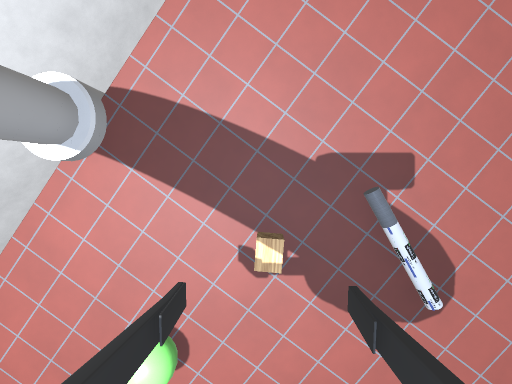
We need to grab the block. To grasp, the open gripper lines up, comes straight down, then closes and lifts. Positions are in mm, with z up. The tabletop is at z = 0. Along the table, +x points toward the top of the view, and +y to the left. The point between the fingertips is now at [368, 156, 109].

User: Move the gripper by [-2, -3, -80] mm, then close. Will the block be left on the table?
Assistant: Yes
